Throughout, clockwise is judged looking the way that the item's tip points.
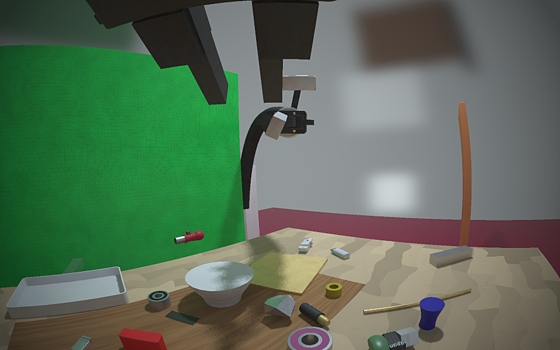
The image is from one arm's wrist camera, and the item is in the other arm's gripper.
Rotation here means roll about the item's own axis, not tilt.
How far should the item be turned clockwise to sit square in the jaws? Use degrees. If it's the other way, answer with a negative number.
25
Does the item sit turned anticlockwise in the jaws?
Yes
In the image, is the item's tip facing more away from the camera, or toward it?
Toward
